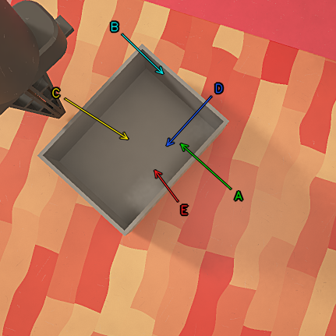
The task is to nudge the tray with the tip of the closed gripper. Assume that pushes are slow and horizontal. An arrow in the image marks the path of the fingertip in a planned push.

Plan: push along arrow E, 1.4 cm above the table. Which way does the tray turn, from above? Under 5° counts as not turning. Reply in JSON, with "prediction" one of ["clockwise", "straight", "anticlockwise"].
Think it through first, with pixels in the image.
The push goes from (177, 201) to (155, 170).
In the image, it goes mostly up.
The center of mass is at (137, 144).
The push's line passes through the center of mass.
Pushing up, through the center of mass, slides it with almost no turn.
Answer: {"prediction": "straight"}
